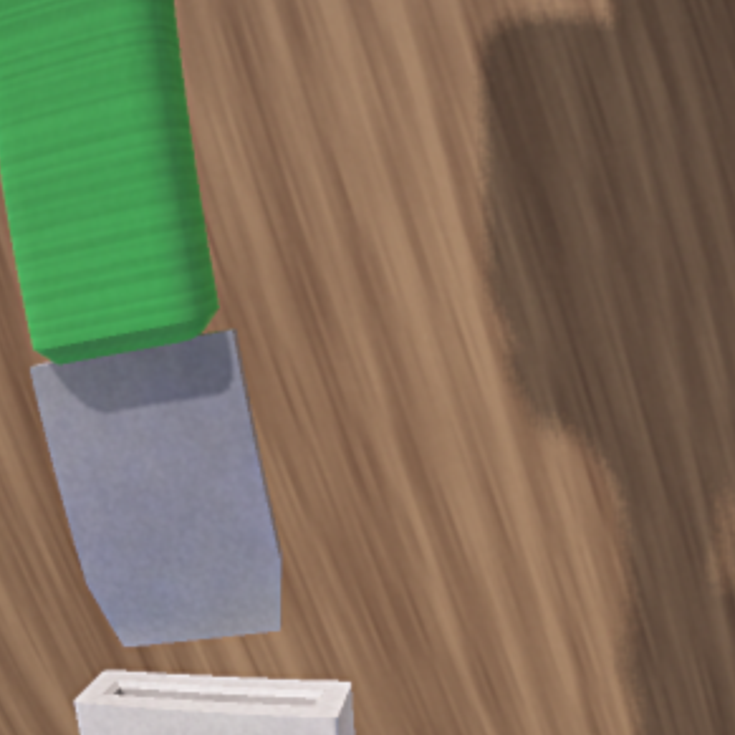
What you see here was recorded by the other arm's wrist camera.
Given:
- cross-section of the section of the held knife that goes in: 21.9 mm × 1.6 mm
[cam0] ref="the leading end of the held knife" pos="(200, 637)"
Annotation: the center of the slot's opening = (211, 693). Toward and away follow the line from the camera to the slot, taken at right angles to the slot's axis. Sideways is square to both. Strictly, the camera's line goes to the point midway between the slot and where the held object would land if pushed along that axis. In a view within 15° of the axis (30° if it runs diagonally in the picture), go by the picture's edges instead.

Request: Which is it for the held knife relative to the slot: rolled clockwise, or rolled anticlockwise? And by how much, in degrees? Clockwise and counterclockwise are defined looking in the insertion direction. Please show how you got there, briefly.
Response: Across its tip, its midline runs from (125, 645) to (280, 628)
Matched to the slot, that would run from (126, 643) to (279, 631)
So it's rolled about 3° anticlockwise
=> 3° anticlockwise

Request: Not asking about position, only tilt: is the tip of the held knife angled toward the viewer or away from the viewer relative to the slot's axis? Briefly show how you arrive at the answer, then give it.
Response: If it were straight, the held knife would be seen about 70° from end-on
It's seen about 65° from end-on
Its back end leans 70 - 65 = 5° toward the viewer, so its tip points away from the viewer
=> away

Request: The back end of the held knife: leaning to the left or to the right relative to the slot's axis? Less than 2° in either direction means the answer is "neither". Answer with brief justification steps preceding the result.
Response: Tip at (200, 637)
50 mm back along its center line: (96, 162)
If it were straight, that would be at (178, 157)
The difference has a component of 80.6 px to the left
At about 10.0 px/mm, that's 80.6 / 10.0 = 8.1 mm
Its back end leans asin(8.1 / 50) = 9° that way, so its tip points to the right
=> left

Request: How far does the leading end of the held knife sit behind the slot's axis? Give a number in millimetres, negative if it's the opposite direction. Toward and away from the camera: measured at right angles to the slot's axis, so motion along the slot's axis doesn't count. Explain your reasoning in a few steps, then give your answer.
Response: Tip at (200, 637), slot at (211, 693)
Gap along the axis ≈ 5.7 mm
Pushed straight in, it lands at (206, 686)
Its miss has a component of 7.2 px away from the viewer
Scale that way ≈ 3.65 px/mm
Offset = 7.2 / 3.65 = 2.0 mm
=> 2.0
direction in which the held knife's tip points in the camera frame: [0.12, 0.94, 0.31]
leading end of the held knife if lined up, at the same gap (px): (205, 643)
